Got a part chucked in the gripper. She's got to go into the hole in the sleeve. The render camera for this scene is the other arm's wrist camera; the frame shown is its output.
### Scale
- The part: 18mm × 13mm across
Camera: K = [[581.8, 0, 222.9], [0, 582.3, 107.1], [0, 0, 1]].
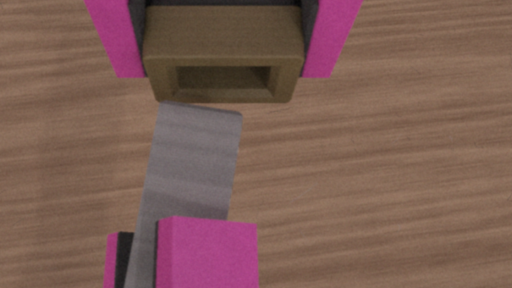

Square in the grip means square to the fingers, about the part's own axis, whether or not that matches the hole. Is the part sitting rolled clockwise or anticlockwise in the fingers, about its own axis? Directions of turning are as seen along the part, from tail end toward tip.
Anticlockwise
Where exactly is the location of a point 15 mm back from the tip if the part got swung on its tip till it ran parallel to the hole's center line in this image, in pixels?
[202, 177]
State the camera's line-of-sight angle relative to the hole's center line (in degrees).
69
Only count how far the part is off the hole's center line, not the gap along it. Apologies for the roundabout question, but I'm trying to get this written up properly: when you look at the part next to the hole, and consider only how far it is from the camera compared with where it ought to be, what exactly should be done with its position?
Move it closer to the camera
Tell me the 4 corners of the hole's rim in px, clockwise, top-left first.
[174, 69], [272, 69], [267, 95], [179, 95]
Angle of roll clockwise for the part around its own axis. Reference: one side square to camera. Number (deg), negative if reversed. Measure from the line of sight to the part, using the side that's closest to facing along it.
-5
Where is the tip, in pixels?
[203, 111]
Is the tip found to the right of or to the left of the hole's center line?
Left
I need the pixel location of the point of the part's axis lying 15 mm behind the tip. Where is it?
[191, 177]
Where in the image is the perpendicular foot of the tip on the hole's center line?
[223, 109]
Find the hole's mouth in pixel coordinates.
[223, 83]
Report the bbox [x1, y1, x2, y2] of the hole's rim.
[174, 69, 272, 95]
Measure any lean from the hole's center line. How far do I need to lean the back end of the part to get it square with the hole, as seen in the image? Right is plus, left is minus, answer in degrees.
9°
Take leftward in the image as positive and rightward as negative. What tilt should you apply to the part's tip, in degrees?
9°
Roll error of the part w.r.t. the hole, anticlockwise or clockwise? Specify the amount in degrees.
0°
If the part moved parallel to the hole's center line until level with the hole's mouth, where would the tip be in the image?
[203, 84]
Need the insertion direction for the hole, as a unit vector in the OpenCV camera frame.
[0.00, -0.95, 0.33]
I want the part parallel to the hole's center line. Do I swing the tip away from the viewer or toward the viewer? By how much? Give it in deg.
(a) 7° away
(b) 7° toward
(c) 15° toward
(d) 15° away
a
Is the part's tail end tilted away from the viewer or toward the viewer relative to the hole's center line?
Away
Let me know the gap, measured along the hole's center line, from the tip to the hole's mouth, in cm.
0.6
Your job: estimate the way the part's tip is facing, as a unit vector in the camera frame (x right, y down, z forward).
[0.16, -0.96, 0.21]
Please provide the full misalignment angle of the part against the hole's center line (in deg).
11
